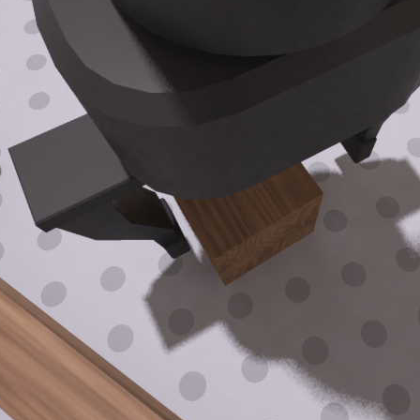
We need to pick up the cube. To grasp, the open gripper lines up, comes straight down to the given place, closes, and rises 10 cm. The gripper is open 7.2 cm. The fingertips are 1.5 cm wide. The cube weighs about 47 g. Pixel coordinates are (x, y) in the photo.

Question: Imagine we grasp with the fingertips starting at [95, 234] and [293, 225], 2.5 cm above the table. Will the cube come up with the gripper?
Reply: No
